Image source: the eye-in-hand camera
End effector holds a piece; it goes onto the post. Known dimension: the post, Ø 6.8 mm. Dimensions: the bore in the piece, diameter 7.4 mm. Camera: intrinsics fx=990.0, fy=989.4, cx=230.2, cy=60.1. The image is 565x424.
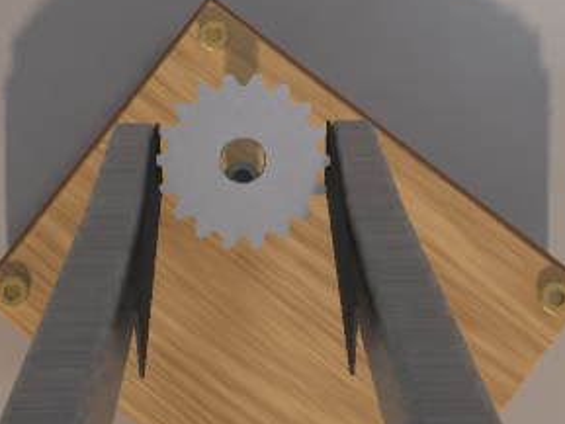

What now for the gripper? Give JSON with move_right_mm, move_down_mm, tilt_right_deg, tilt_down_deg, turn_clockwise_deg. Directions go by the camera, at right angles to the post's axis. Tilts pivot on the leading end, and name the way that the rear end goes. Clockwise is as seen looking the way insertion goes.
{"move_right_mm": -0.1, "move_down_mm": 3.5, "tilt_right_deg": 0, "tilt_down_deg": 0, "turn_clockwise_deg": 0}

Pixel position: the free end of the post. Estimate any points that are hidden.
[242, 180]

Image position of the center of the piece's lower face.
[242, 160]

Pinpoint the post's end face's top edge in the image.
[242, 169]

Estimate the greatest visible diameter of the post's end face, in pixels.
23

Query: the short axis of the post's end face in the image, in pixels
22

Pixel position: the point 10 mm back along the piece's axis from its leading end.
[242, 160]

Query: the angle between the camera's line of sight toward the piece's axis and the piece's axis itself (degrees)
0

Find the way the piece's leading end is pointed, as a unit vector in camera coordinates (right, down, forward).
[0.01, 0.10, 0.99]

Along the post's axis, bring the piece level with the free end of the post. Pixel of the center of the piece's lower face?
[242, 160]

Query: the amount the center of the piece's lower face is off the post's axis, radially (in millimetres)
3.5
